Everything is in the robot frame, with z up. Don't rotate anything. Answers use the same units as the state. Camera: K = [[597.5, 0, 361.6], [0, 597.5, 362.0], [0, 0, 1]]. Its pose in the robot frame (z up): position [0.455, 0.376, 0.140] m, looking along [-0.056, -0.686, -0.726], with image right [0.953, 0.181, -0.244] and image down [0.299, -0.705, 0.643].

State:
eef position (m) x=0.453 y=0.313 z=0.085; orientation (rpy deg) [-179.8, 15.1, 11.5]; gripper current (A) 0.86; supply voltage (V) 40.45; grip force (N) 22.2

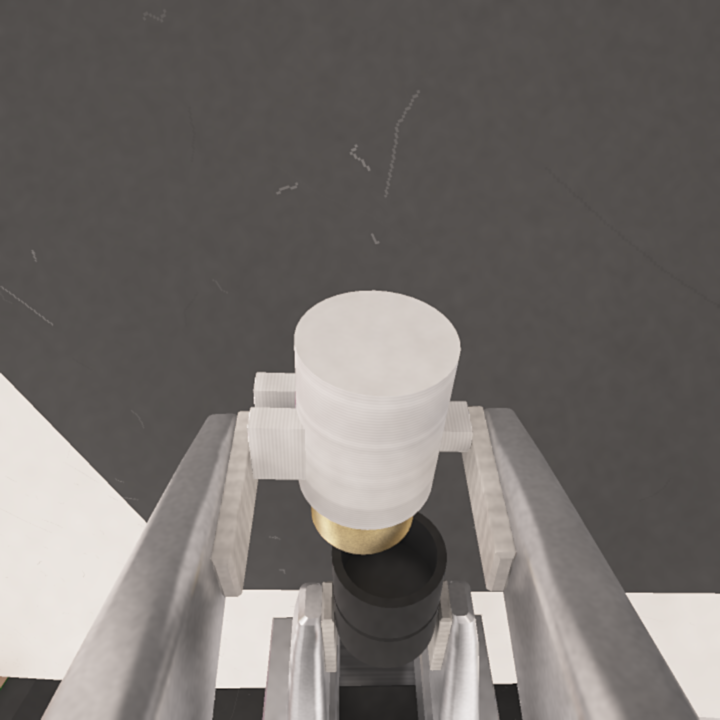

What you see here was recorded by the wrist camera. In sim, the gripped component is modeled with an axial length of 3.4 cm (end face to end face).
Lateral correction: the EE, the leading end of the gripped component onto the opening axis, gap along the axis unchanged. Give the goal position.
x=0.457 y=0.314 z=0.084
